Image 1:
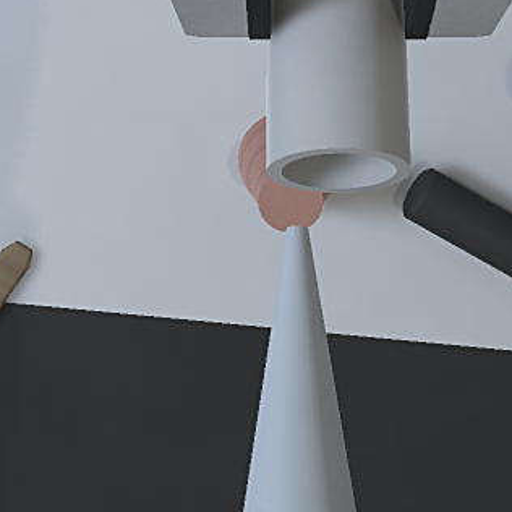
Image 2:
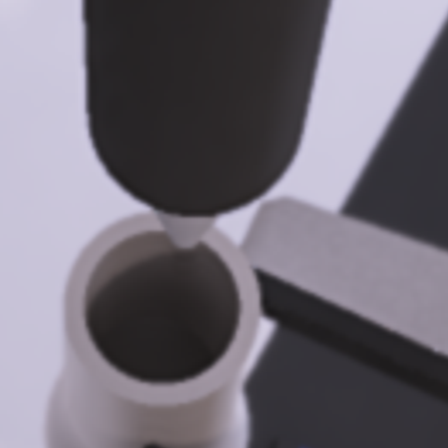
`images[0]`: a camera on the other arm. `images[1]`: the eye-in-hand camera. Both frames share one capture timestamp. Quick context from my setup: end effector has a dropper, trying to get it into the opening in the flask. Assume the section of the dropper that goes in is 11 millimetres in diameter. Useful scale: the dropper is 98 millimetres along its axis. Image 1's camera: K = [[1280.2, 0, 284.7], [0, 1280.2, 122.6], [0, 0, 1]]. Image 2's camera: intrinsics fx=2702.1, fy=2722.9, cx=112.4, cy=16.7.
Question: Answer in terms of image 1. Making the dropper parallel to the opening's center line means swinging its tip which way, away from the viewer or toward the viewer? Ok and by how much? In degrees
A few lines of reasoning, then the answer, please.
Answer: If it were straight, the dropper would be seen about 75° from end-on
It's seen about 75° from end-on
Its rear end leans 75 - 75 = 0°
So: 0 deg

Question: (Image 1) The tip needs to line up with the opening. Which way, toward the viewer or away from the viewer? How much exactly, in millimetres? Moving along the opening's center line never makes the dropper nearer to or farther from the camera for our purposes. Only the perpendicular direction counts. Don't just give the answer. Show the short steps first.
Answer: Image 1: tip at (297, 228), opening at (338, 171)
Image 2: tip at (185, 234), opening at (162, 306)
Let g be the gap along the axis, d the offset away from image 1's camera, and s the offset to the right in image 1
s ≈ -4.3 mm
In image 1 it looks 5.7 mm out along the axis: 0.95 g + 0.31 d + 0.01 s = 5.7
In image 2 it looks 1.0 mm across the axis (right is positive): -0.96 d - 0.28 s = 1.0
Solving: g = 6.0 mm, d = 0.2 mm
So: Toward, 0.2 mm
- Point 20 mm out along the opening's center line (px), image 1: (341, 365)
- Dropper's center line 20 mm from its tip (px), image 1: (298, 428)
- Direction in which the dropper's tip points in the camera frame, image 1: [0.00, -0.94, 0.33]
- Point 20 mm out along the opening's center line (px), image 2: (171, 238)
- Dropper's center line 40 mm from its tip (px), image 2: (200, 58)
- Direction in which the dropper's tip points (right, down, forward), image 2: [0.00, 0.34, 0.94]
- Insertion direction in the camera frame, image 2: [-0.01, 0.33, 0.94]
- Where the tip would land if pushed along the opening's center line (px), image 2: (182, 254)
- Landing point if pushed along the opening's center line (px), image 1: (297, 172)

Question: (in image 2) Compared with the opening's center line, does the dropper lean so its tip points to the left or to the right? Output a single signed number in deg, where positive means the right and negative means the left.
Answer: 1

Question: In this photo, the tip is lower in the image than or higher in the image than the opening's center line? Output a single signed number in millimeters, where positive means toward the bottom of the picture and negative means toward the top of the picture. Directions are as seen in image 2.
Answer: -4.0

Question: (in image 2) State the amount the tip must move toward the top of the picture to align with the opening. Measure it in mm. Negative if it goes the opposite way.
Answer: -4.0
